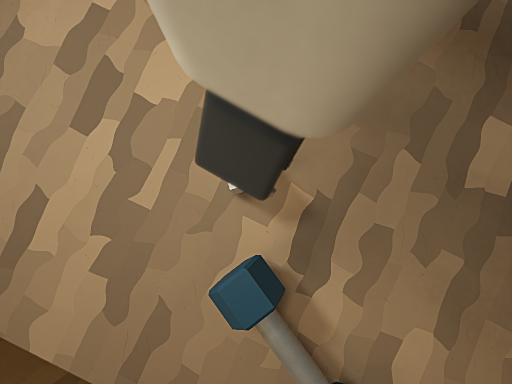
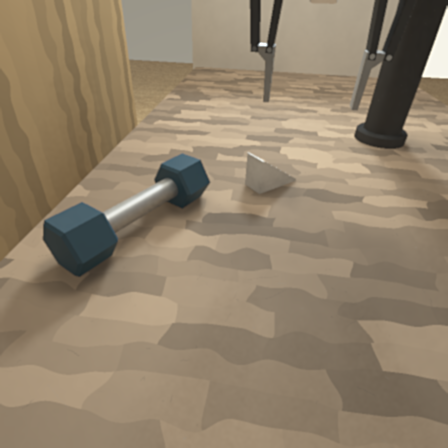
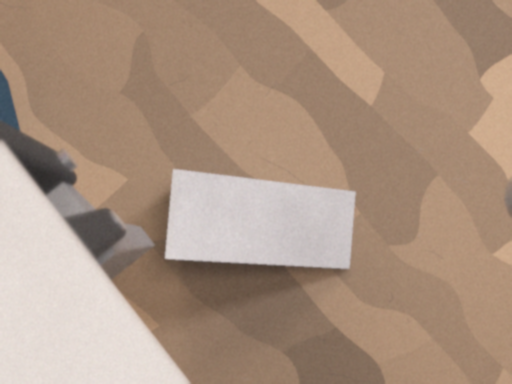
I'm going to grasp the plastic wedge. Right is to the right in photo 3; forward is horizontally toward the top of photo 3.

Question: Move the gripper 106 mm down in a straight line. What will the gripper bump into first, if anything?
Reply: The plastic wedge
